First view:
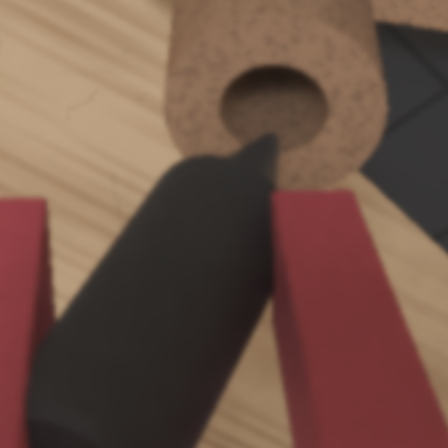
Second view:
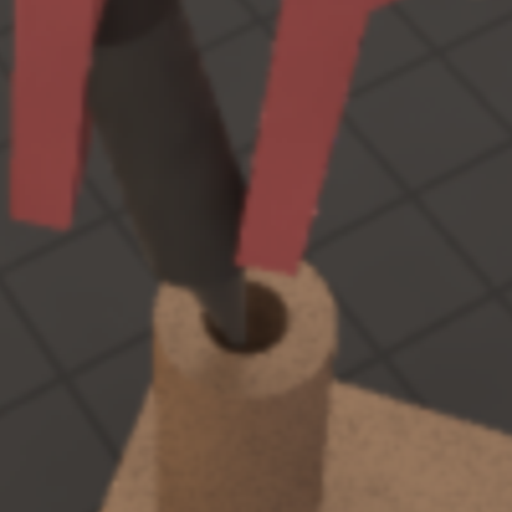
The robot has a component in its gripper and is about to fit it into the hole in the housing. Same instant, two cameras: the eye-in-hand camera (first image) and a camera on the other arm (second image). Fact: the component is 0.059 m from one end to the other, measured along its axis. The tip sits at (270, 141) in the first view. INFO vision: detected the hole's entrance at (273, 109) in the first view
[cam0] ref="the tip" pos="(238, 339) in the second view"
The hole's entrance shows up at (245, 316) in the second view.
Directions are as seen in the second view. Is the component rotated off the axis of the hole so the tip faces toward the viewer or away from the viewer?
toward
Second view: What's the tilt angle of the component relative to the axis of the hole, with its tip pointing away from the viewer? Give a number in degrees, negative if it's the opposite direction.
-8.9
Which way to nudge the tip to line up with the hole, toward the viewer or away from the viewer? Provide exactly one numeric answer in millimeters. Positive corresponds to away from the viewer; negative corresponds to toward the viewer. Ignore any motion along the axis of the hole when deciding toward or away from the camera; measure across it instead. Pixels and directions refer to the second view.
3.9
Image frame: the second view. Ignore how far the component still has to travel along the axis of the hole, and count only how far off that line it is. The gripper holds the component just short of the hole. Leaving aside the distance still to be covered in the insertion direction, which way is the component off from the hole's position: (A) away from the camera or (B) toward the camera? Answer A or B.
B
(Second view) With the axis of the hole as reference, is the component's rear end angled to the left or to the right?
left
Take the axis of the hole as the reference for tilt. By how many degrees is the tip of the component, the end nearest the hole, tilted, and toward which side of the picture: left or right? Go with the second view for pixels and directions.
15.8° to the right
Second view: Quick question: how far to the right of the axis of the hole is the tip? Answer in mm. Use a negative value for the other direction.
-0.7
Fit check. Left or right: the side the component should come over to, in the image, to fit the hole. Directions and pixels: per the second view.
Right
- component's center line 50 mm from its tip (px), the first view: (101, 420)
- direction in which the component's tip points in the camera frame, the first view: [0.43, -0.35, 0.83]
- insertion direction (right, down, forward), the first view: [0.15, -0.48, 0.87]
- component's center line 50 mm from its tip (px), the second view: (138, 63)
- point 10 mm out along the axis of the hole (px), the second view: (246, 274)
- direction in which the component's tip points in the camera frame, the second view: [0.30, 0.81, 0.50]
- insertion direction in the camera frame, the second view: [0.05, 0.74, 0.67]
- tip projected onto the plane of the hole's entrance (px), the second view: (238, 341)
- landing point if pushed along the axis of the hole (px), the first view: (270, 138)
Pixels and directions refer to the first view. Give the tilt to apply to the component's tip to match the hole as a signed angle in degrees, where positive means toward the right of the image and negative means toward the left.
-16.4°
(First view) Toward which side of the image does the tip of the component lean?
Right
